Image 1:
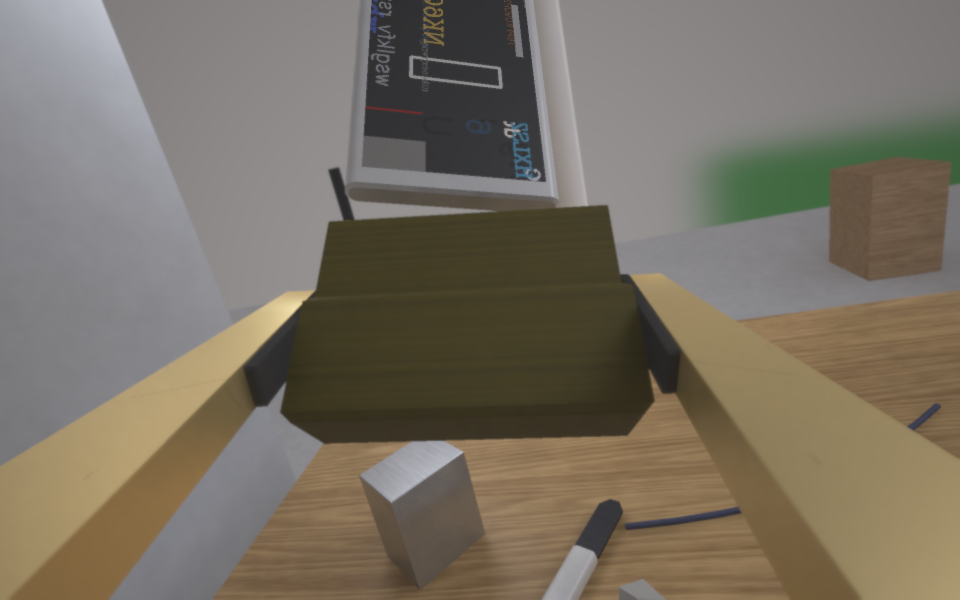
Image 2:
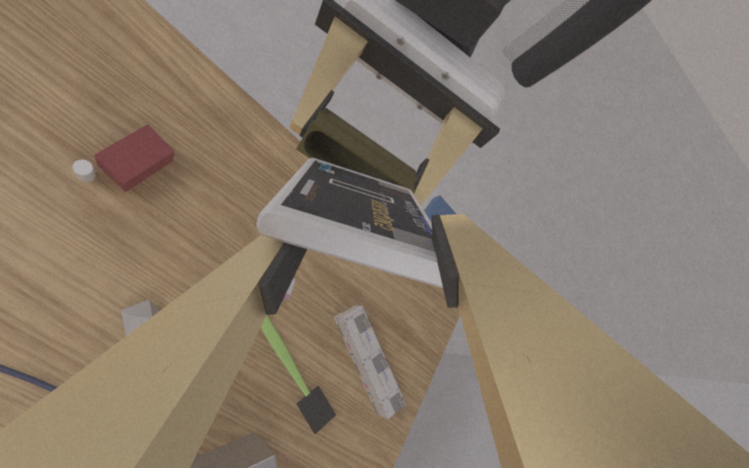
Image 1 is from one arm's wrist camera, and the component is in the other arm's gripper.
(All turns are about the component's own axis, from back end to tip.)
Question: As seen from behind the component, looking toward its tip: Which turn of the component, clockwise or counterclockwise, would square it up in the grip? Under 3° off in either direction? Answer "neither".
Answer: counterclockwise
